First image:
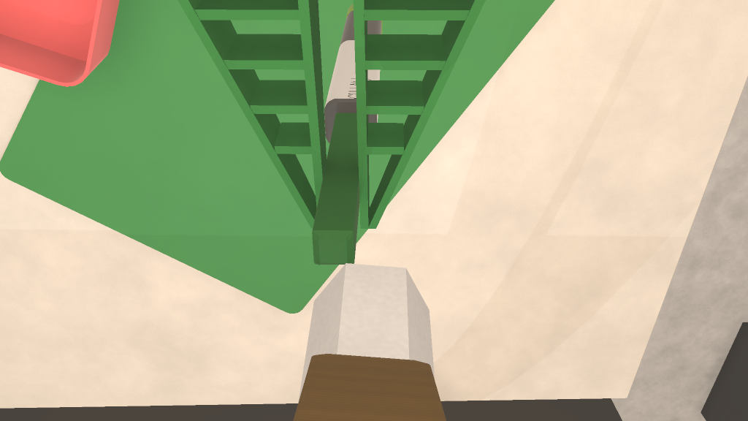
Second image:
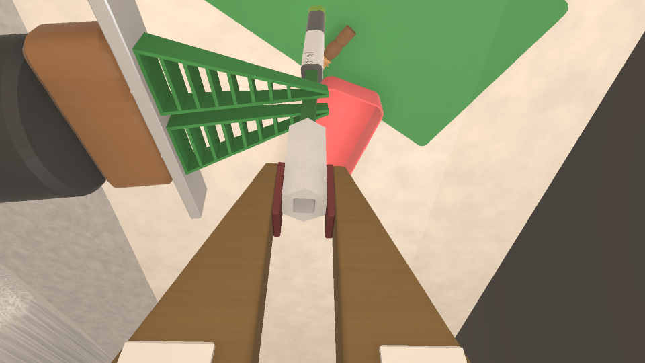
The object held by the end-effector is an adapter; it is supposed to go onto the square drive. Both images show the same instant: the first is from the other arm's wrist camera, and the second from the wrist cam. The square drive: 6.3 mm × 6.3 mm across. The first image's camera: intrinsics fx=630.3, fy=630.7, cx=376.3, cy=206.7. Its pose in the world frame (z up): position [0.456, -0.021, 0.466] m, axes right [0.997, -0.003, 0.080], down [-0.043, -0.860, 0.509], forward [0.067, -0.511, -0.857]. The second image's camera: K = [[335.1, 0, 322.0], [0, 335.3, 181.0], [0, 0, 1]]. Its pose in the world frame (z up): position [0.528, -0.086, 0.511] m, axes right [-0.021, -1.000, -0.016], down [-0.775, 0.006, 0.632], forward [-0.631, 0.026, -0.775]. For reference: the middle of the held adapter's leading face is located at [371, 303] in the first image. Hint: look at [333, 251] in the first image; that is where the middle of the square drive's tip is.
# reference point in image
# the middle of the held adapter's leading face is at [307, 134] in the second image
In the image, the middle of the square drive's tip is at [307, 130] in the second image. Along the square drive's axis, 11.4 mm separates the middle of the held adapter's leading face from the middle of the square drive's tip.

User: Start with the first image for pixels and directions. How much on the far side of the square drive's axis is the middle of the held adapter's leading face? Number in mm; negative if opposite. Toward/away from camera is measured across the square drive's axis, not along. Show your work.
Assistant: The first image: leading end at [371, 303], square drive at [333, 251]
The second image: leading end at [307, 134], square drive at [307, 130]
Let g be the gap along the axis, d the offset away from the first image's camera, and s the offset to the right in the first image
s ≈ 6.3 mm
In the first image it looks 6.4 mm out along the axis: 0.57 g + 0.82 d - 0.05 s = 6.4
In the second image it looks 0.1 mm across the axis (right is positive): 1.0 d - 0.03 s = 0.1
Solving: g = 11.4 mm, d = 0.3 mm
Answer: 0.3
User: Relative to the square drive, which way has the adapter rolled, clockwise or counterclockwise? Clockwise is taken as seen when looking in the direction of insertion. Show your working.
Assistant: Across its leading end, its midline runs from [317, 299] to [425, 308]
Matched to the square drive, that would run from [317, 303] to [425, 304]
So it's rolled about 5° clockwise
Answer: Clockwise
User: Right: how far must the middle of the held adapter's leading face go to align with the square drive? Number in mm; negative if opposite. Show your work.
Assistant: Leading end at [371, 303], square drive at [333, 251]
Gap along the axis ≈ 11.4 mm
Pushed straight on, it lands at [373, 256]
Its miss has a component of 41.0 px right
Scale that way ≈ 6.55 px/mm
Offset = 41.0 / 6.55 = 6.3 mm
Answer: -6.3
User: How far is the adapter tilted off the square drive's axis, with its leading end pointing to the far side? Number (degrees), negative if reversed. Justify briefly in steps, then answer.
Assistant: Leading end at [371, 303]
10 mm back along its center line: [369, 357]
If it were straight, that would be at [369, 355]
The difference has a component of 1.5 px to the far side
At about 6.0 px/mm, that's 1.5 / 6.0 = 0.2 mm
Its rear end leans asin(0.2 / 10) = 1° that way, so its leading end points to the near side
Answer: -1
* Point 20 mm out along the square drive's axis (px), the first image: [320, 342]
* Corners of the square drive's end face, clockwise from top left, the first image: [315, 237], [349, 237], [350, 265], [316, 265]
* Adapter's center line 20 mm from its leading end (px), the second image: [305, 169]
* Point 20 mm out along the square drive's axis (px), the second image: [304, 161]
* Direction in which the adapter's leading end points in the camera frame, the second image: [-0.01, -0.70, 0.71]
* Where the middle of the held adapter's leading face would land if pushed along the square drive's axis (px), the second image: [308, 117]
